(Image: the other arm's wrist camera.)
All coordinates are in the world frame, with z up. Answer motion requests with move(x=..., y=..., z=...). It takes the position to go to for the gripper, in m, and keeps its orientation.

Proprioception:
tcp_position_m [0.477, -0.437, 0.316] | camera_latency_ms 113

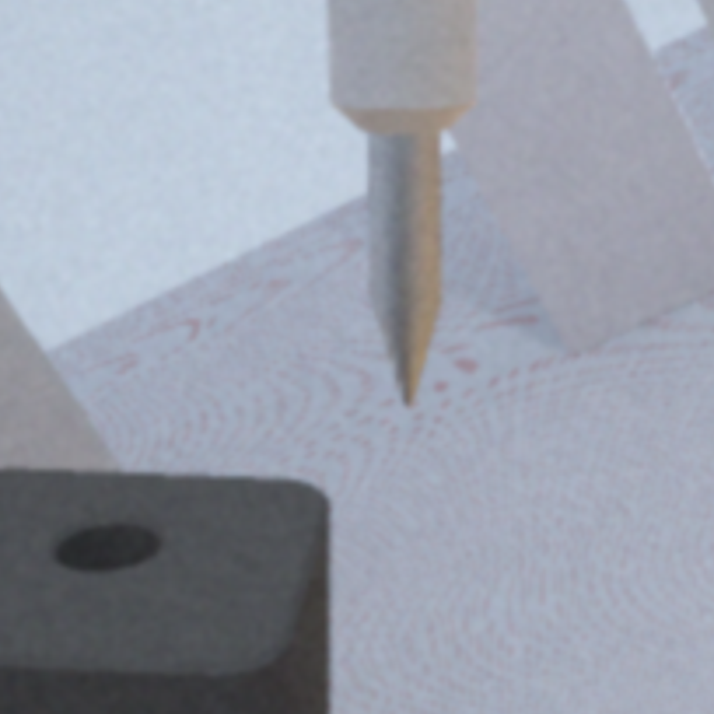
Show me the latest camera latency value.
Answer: 113 ms
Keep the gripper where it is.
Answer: move(x=0.477, y=-0.437, z=0.316)
